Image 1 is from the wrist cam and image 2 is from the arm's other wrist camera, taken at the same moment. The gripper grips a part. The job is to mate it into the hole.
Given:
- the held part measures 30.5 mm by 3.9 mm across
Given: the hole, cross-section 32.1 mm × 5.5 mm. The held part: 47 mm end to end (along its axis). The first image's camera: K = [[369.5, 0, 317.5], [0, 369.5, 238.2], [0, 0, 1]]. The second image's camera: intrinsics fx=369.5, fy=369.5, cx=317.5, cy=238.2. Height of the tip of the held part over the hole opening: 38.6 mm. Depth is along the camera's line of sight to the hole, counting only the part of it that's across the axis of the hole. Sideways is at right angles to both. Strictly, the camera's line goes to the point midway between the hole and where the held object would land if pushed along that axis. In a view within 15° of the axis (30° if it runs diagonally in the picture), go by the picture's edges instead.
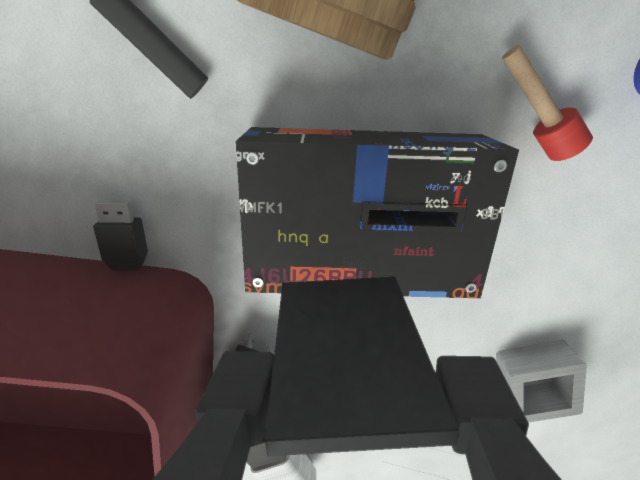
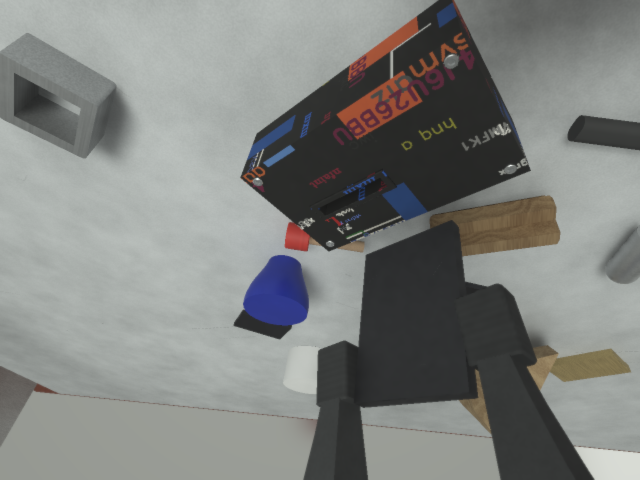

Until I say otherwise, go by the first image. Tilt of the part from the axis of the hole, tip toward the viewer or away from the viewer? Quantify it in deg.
0.7 degrees toward
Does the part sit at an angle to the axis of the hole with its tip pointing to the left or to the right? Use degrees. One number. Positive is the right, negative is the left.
-1.6
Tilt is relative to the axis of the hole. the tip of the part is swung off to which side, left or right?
left
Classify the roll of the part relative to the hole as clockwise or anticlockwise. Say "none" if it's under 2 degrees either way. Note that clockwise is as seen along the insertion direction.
Anticlockwise
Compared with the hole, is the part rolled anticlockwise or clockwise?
Anticlockwise
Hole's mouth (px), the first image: [413, 218]
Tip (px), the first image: [338, 285]
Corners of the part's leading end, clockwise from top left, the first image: [282, 282], [394, 276], [394, 288], [283, 294]
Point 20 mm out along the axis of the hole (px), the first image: [427, 242]
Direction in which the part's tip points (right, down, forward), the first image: [-0.03, -0.42, 0.90]
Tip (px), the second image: [408, 241]
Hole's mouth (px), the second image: [350, 198]
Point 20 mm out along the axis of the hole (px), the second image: [347, 234]
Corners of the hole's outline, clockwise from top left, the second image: [317, 208], [379, 178], [387, 186], [325, 216]
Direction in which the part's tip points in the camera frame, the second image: [0.14, -0.78, 0.60]
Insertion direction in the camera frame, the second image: [0.12, -0.78, 0.62]
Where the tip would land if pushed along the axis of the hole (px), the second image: [405, 160]
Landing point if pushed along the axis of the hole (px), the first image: [333, 228]
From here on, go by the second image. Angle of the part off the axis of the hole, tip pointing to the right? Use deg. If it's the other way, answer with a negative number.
1.5
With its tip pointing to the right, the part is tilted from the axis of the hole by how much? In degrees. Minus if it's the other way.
1.5
